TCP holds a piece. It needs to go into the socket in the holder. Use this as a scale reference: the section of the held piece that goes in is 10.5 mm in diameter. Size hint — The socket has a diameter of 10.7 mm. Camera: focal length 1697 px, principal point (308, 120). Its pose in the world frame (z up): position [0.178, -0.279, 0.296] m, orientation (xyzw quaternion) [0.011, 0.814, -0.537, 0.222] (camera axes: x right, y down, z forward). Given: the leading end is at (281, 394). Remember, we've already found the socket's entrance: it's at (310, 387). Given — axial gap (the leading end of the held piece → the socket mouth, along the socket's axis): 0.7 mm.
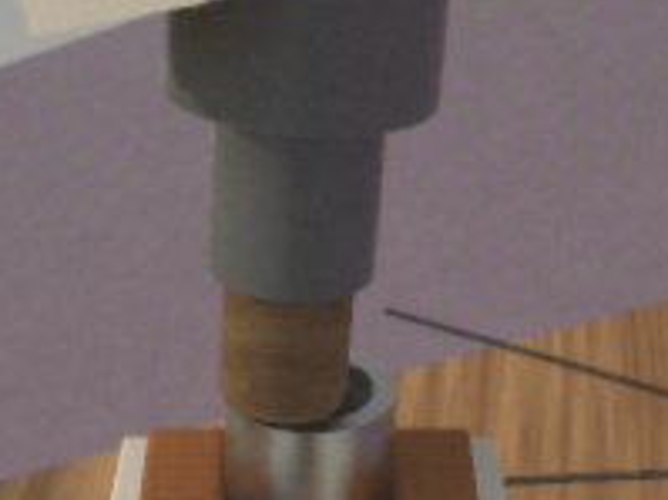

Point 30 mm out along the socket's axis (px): (314, 46)
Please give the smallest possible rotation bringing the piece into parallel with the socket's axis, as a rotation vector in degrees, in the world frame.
[-3, 2, -1]
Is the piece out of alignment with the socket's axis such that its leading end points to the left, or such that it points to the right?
Left
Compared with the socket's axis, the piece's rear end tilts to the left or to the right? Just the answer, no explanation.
Right
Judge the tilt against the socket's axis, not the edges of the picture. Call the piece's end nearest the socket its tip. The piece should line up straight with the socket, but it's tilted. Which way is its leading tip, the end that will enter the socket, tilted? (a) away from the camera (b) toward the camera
b
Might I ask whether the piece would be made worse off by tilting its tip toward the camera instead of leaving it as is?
Yes
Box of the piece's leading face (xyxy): [221, 366, 342, 423]
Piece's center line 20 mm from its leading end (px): (296, 165)
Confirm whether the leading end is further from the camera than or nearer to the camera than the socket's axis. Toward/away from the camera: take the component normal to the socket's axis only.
Nearer
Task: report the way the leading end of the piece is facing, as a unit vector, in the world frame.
[0.41, 0.13, -0.90]
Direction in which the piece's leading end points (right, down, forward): [-0.06, 0.95, 0.32]
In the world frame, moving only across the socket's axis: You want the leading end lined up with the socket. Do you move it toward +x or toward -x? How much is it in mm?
1.6 mm -x
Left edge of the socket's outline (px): (246, 387)
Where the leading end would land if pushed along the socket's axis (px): (281, 401)
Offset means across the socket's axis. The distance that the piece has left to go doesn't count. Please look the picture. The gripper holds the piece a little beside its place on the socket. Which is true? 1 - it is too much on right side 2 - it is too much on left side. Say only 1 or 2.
2
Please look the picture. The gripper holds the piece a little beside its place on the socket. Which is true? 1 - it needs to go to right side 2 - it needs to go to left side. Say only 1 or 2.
1
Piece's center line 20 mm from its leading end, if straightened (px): (282, 169)
